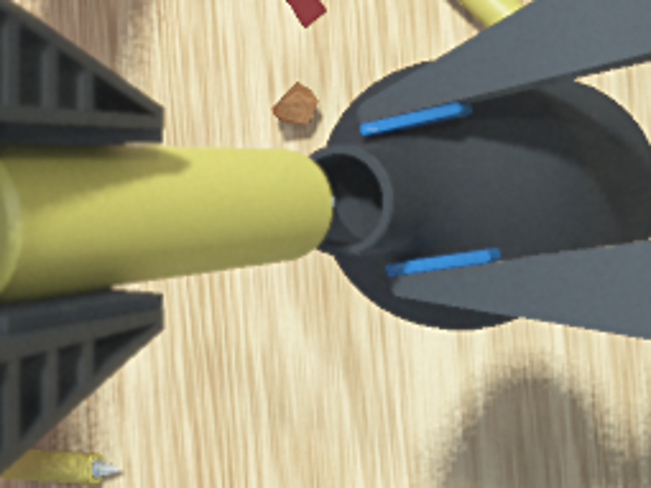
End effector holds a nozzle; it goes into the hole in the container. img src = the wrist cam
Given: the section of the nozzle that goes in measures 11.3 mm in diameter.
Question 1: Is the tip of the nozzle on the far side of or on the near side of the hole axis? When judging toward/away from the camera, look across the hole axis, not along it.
near side
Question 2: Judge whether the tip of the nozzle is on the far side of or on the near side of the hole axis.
near side
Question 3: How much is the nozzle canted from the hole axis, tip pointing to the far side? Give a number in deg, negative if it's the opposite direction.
0
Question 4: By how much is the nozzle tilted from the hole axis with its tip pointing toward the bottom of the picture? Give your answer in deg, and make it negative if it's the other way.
0
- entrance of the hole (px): (338, 200)
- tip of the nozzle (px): (328, 201)
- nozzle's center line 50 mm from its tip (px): (158, 212)
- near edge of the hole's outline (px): (383, 197)
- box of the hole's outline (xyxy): [296, 153, 383, 247]
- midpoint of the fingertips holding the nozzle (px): (114, 216)
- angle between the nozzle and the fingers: 0°
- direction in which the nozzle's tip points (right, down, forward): [0.64, 0.00, 0.77]
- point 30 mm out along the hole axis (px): (252, 205)
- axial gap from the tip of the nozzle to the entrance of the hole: 8.5 mm
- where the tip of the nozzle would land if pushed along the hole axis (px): (350, 200)
